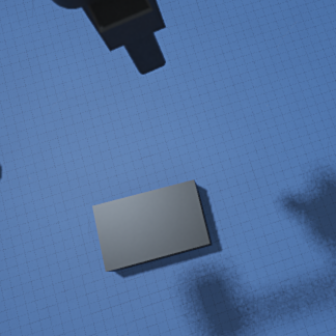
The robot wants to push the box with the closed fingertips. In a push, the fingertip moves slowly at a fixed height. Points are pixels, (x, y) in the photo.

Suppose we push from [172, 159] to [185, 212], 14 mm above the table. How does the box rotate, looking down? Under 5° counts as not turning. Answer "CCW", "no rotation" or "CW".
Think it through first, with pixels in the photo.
In the photo, it goes mostly down.
The center of mass is at [153, 226].
The push's line passes right of the center of mass.
Pushing down, right of the center of mass, turns it clockwise.
Answer: CW
